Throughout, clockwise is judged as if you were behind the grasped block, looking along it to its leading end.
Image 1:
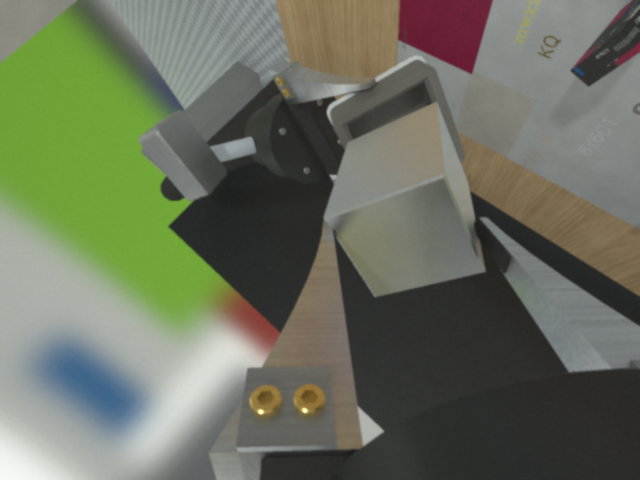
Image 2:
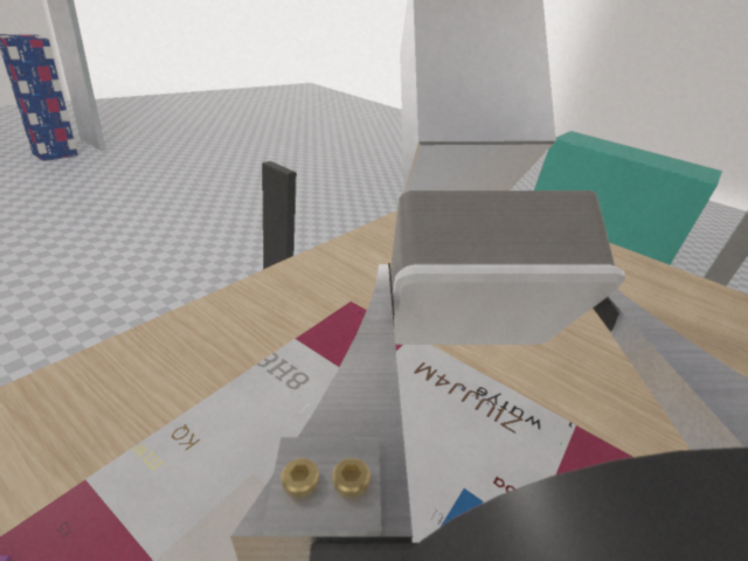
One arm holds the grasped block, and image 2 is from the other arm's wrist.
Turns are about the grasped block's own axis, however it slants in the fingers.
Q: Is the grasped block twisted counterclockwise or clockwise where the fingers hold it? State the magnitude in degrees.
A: counterclockwise, 31 degrees

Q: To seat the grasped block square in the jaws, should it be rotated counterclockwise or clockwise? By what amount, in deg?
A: clockwise, 31 degrees
